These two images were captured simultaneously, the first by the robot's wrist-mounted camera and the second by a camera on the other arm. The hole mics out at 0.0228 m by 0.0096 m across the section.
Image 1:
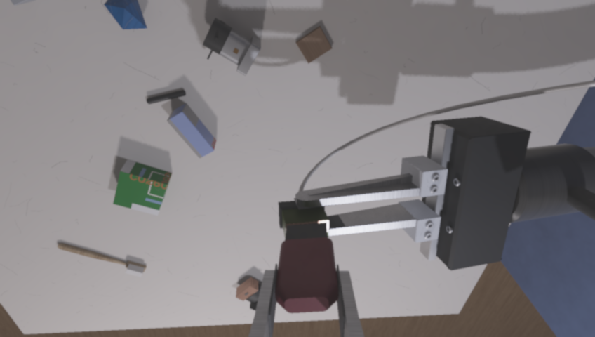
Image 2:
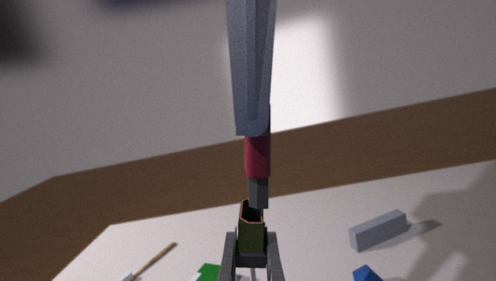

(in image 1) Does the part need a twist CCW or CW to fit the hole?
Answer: It needs a 5° twist CW.
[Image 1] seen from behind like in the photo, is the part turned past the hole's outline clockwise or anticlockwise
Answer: anticlockwise
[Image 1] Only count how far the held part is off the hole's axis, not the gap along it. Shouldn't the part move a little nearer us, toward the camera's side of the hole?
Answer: No
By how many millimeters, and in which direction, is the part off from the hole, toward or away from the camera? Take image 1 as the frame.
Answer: 2.9 mm toward the camera
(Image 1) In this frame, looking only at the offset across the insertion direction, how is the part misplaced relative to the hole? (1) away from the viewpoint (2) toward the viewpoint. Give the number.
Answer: 2
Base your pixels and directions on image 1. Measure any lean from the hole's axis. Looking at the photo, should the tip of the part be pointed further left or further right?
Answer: It should be pointed further left.
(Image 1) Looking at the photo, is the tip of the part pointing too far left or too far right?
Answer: It's pointing too far right.
